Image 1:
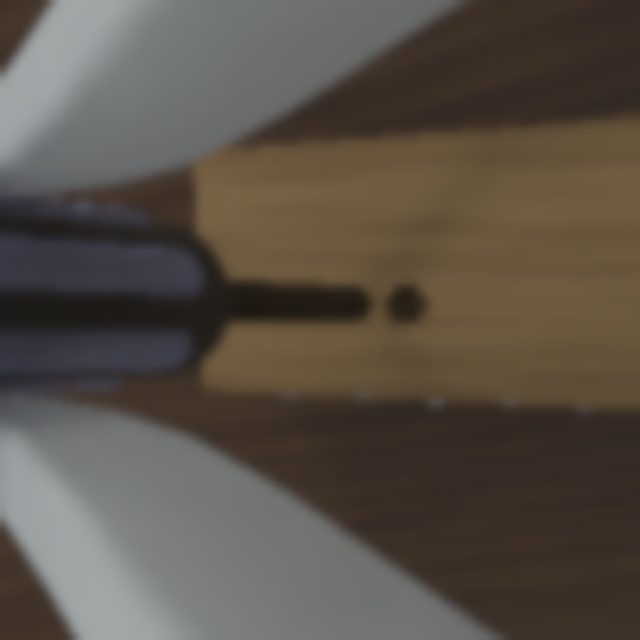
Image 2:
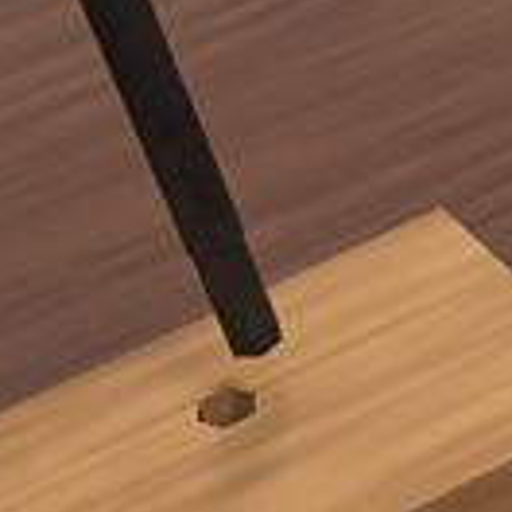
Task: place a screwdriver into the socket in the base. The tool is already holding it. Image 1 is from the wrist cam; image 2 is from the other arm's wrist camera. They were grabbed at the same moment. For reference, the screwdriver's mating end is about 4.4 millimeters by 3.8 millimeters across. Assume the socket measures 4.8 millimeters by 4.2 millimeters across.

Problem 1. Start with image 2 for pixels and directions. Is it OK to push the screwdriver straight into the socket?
Not yet. Swing the screwdriver's rear end 8 degrees to the right, pivoting on its tip. Roll it 11 degrees clockwise, as seen from its rear end. Shift the screwdriver 3.3 mm to the left and 1.2 mm nearer to the camera. Then guide it straight in.
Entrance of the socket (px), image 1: [404, 304]
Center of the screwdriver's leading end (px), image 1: [354, 304]
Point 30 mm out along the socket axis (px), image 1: [255, 298]
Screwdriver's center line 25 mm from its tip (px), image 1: [261, 301]
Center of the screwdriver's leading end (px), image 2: [257, 341]
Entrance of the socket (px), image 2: [225, 403]
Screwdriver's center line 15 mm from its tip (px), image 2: [192, 185]
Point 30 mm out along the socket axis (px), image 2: [142, 59]
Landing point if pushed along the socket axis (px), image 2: [266, 382]
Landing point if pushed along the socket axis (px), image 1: [372, 305]

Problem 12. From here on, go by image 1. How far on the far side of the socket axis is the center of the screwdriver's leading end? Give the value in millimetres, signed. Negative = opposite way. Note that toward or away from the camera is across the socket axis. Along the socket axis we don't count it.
3.5

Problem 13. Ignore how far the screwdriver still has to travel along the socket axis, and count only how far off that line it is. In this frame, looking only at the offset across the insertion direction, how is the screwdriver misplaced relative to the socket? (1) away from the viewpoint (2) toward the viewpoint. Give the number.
1
